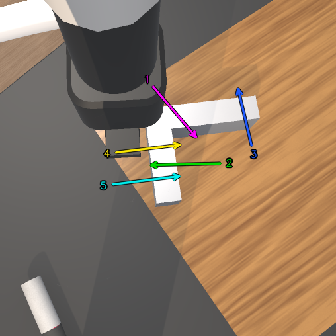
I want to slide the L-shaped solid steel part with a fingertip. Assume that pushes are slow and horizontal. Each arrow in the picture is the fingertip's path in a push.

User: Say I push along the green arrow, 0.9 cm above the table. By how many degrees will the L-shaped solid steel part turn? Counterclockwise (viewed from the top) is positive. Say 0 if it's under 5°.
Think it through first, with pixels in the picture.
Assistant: The push goes from [220, 163] to [151, 165].
In the picture, it goes mostly left.
The center of mass is at [185, 138].
The push's line passes below the center of mass.
Pushing left, below the center of mass, turns it clockwise.
Answer: -13
